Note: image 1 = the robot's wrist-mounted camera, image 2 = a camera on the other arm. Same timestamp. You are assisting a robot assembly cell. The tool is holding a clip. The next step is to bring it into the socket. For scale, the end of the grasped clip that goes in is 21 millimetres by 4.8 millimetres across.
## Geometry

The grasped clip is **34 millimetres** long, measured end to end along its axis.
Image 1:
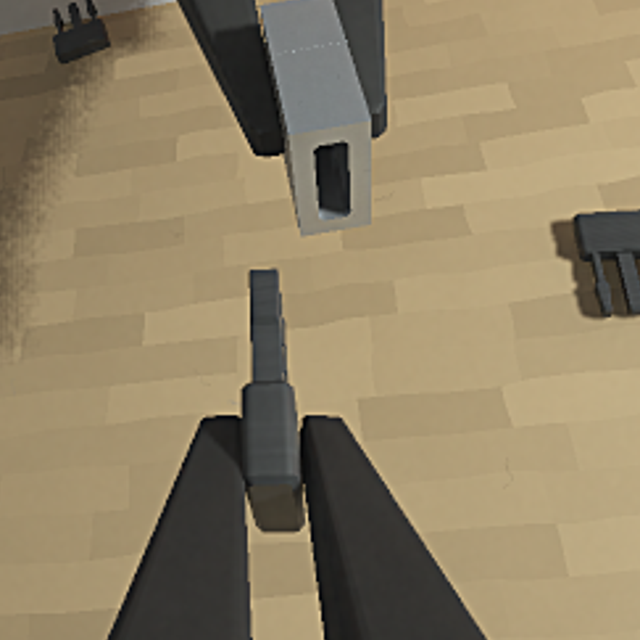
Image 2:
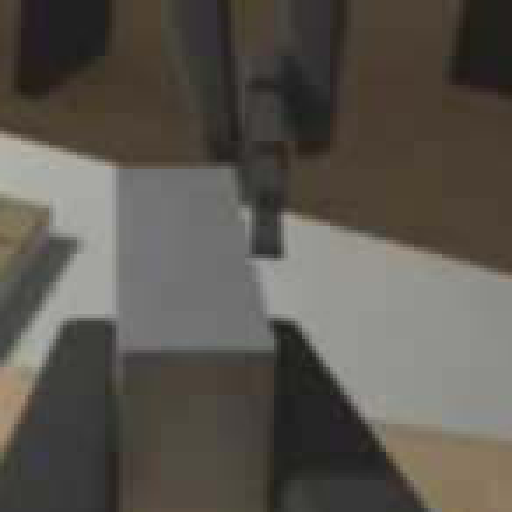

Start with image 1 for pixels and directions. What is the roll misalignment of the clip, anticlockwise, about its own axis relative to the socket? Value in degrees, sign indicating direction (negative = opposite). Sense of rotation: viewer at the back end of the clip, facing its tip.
-1
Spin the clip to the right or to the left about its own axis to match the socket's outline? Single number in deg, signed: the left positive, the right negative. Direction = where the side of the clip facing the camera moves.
1
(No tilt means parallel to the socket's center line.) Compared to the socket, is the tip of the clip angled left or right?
Right.
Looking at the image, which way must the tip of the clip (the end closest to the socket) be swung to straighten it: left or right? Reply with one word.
left
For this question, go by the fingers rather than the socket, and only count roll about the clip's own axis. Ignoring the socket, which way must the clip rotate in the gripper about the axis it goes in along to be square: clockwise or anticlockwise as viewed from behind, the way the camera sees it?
clockwise
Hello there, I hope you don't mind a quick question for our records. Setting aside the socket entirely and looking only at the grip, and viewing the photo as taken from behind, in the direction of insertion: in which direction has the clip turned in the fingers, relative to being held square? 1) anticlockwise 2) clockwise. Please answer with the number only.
1
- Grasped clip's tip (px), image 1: (268, 298)
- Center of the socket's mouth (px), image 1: (333, 183)
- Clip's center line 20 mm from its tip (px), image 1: (272, 412)
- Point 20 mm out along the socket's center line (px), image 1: (356, 273)
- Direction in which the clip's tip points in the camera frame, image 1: [-0.01, -0.77, 0.64]
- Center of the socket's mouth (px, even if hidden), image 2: (171, 277)
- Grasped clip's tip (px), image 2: (268, 201)
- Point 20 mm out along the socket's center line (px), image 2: (163, 200)
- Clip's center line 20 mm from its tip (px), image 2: (265, 144)
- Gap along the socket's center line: 21.3 mm
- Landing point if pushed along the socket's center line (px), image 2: (292, 283)
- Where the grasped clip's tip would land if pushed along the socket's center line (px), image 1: (251, 200)
